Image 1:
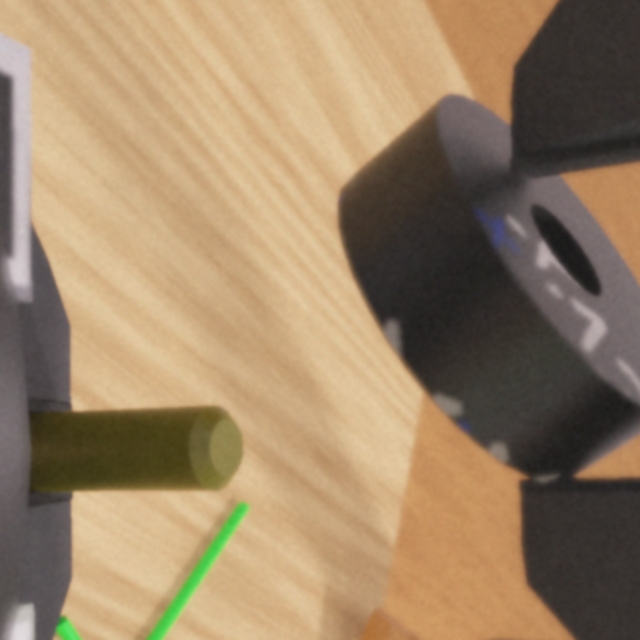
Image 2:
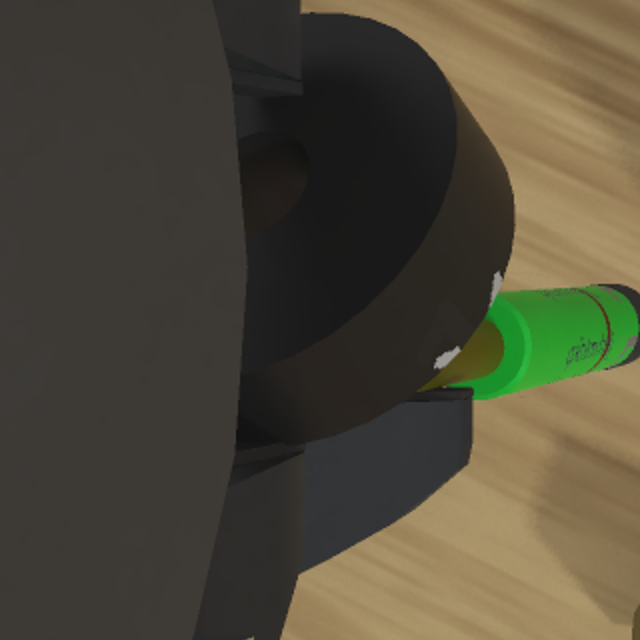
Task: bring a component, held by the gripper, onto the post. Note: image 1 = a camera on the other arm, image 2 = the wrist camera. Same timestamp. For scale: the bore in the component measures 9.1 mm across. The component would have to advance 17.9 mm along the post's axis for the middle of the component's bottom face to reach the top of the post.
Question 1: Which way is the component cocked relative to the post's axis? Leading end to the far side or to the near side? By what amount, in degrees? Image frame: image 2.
Near side, 3°
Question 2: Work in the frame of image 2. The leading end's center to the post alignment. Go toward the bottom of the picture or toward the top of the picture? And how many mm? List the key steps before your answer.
Leading end at [325, 260], post at [326, 371]
Gap along the axis ≈ 17.9 mm
Pushed straight on, it lands at [421, 260]
Its miss has a component of 101.8 px toward the top of the picture
Scale that way ≈ 11.18 px/mm
Offset = 101.8 / 11.18 = 9.1 mm
=> Down, 9.1 mm
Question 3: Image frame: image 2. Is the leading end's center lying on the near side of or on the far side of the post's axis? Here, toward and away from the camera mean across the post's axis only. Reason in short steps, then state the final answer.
Image 2: leading end at [325, 260], post at [326, 371]
Image 1: leading end at [466, 325], post at [227, 447]
Let g be the gap along the axis, d the offset away from image 2's camera, and s the offset downward in image 2
s ≈ -9.1 mm
In image 2 it looks -1.1 mm out along the axis: 0.45 g + 0.89 d + 0.07 s = -1.1
In image 1 it looks 19.9 mm out along the axis: 0.82 g - 0.57 d + 0.04 s = 19.9
Solving: g = 18.0 mm, d = -9.6 mm
=> Near side
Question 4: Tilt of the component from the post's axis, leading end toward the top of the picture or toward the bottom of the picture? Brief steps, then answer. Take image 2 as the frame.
Leading end at [325, 260]
10 mm back along its center line: [254, 190]
If it were straight, that would be at [256, 260]
The difference has a component of 72.1 px toward the top of the picture
At about 14.24 px/mm, that's 72.1 / 14.24 = 5.1 mm
Its rear end leans asin(5.1 / 10) = 31° that way, so its leading end points toward the bottom of the picture
=> Down
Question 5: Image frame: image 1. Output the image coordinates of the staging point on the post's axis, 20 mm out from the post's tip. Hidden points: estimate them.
[448, 442]
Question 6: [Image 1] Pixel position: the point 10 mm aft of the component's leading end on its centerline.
[559, 255]
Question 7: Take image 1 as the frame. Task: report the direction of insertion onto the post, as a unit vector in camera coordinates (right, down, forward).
[-0.91, 0.04, 0.41]
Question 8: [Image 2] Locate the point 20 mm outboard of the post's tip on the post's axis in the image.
[201, 391]
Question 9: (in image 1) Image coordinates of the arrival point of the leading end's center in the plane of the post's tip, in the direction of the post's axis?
[283, 337]
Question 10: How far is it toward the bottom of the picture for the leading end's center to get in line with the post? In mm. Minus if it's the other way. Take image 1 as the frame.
9.3
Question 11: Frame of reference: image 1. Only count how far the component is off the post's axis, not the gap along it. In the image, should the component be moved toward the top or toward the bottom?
Bottom
